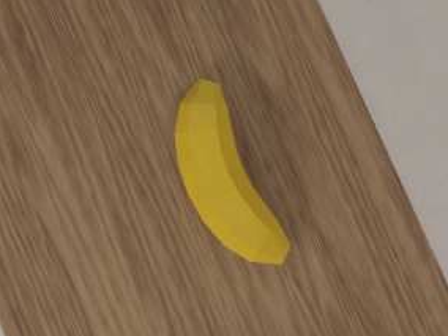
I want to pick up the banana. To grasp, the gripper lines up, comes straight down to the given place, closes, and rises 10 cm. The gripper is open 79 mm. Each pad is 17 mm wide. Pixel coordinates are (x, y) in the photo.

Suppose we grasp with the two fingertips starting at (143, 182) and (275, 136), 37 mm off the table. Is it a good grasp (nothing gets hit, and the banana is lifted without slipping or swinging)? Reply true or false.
false
